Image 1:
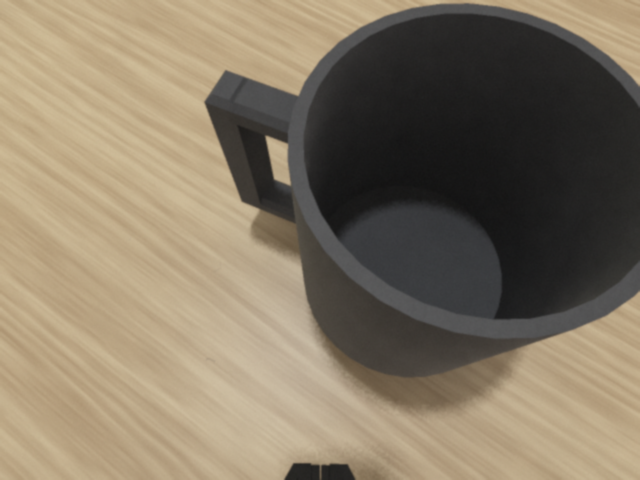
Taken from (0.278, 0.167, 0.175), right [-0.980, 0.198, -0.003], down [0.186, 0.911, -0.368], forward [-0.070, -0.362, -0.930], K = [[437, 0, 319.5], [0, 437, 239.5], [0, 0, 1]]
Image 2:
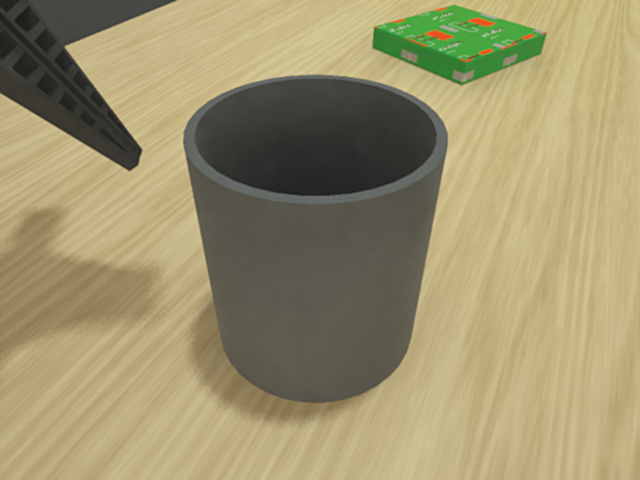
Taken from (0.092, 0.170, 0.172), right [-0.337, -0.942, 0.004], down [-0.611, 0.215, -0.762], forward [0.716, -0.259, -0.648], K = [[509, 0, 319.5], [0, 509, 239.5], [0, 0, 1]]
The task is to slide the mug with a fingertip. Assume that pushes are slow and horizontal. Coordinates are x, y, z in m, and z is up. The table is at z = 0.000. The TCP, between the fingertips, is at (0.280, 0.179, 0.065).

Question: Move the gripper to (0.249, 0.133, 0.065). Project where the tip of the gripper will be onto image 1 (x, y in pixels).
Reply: (401, 256)

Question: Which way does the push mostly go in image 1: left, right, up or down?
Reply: up

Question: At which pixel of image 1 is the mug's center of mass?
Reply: (408, 229)

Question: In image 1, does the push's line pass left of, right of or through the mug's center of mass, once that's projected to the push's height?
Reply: Through it

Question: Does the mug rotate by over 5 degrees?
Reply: No.

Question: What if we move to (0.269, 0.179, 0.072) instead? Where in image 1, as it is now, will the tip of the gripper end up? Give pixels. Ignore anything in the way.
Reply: (375, 464)

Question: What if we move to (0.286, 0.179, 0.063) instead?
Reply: (297, 476)

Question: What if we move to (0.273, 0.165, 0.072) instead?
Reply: (341, 399)

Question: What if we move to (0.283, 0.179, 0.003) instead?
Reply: (313, 452)

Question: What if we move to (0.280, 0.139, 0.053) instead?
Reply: (292, 309)

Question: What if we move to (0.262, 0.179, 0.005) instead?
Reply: (371, 439)
